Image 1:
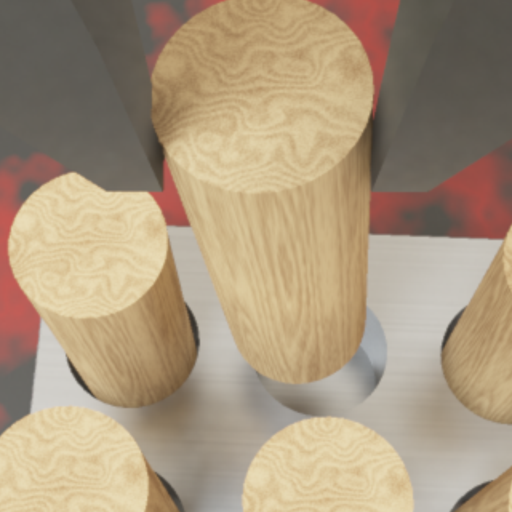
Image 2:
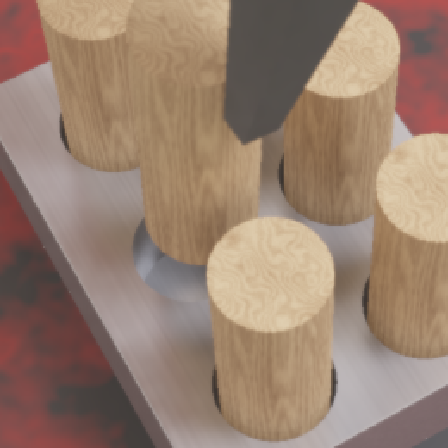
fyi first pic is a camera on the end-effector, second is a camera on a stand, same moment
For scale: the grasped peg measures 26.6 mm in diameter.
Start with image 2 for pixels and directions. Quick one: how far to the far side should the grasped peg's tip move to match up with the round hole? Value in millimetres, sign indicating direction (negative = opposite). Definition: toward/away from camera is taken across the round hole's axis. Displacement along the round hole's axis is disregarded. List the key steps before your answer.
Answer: Image 2: tip at [201, 212], round hole at [192, 246]
Image 1: tip at [298, 318], round hole at [319, 350]
Let g be the gap along the axis, d the offset away from image 2's camera, and s the offset to the right in image 2
s ≈ 3.1 mm
In image 2 it looks 7.6 mm out along the axis: 0.46 g + 0.89 d - 0.01 s = 7.6
In image 1 it looks -5.2 mm across the axis (right is positive): 0.96 d - 0.27 s = -5.2
Solving: g = 25.4 mm, d = -4.5 mm
Answer: +4.5
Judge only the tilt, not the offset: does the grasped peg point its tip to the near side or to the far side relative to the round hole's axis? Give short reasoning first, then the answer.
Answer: Tip at [201, 212]
50 mm back along its center line: [198, 114]
If it were straight, that would be at [190, 100]
The difference has a component of 14.2 px to the near side
At about 4.07 px/mm, that's 14.2 / 4.07 = 3.5 mm
Its rear end leans asin(3.5 / 50) = 4° that way, so its tip points to the far side
Answer: far side
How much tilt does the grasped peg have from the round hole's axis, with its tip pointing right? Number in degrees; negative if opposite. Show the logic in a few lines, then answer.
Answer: Tip at [201, 212]
50 mm back along its center line: [198, 114]
If it were straight, that would be at [190, 100]
The difference has a component of 6.7 px right
At about 4.79 px/mm, that's 6.7 / 4.79 = 1.4 mm
Its rear end leans asin(1.4 / 50) = 2° that way, so its tip points left
Answer: -2
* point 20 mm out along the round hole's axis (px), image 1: [324, 322]
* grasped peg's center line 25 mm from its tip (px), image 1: [290, 273]
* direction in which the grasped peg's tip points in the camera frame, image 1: [0.08, 0.30, 0.95]
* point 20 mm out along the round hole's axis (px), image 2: [188, 208]
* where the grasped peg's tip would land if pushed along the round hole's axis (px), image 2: [206, 261]
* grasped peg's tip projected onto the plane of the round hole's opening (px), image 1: [295, 354]
